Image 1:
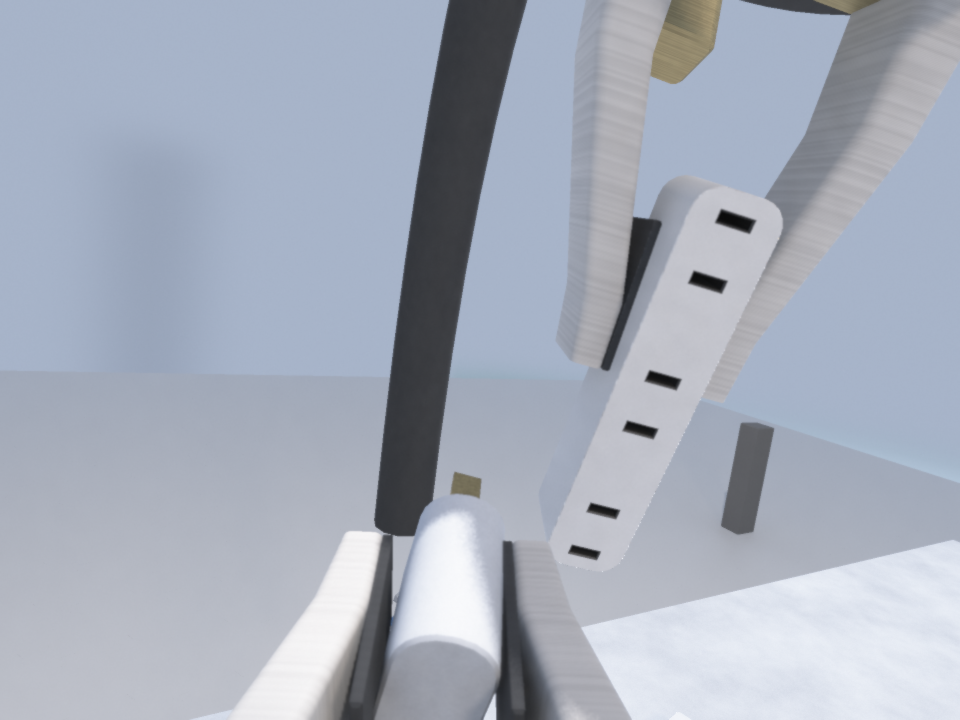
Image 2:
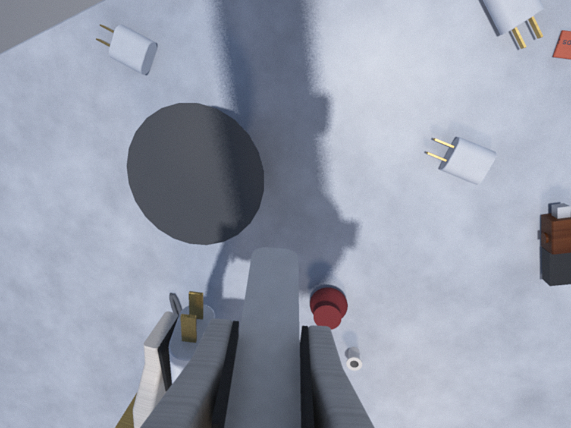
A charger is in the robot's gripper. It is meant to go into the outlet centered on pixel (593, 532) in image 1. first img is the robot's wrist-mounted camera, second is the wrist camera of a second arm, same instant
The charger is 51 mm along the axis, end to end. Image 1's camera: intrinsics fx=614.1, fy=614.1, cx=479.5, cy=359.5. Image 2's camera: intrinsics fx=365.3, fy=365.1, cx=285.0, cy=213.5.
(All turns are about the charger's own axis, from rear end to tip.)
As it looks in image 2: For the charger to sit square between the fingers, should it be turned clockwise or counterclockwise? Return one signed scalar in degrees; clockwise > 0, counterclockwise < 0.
11.6

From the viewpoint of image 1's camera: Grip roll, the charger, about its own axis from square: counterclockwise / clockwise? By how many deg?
Clockwise, 11.6 degrees

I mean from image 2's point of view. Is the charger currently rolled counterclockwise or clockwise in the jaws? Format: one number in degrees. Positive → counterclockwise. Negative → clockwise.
11.6
